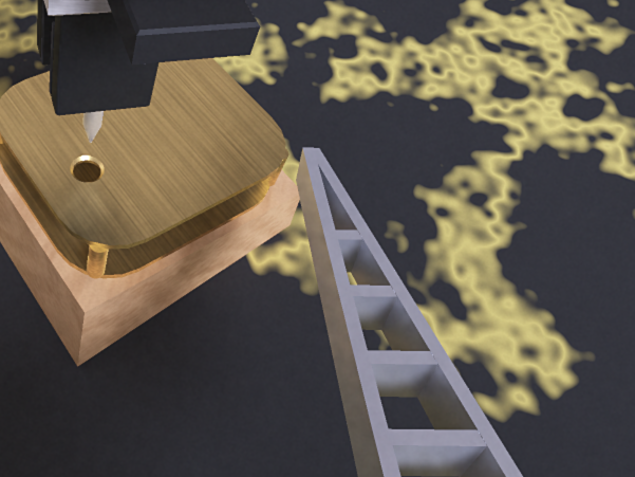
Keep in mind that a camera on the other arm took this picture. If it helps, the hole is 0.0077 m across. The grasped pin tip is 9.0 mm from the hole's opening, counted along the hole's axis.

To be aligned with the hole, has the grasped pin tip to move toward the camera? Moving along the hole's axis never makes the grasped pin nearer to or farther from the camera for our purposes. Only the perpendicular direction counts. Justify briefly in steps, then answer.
Tip at [90, 141], hole at [87, 169]
Gap along the axis ≈ 9.0 mm
Pushed straight in, it lands at [88, 162]
Its miss has a component of 6.2 px away from the camera
Scale that way ≈ 2.86 px/mm
Offset = 6.2 / 2.86 = 2.2 mm
Answer: Yes
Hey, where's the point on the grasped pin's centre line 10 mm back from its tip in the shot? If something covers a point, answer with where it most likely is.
[93, 115]
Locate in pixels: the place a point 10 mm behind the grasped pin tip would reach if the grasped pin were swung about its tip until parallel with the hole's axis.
[93, 115]
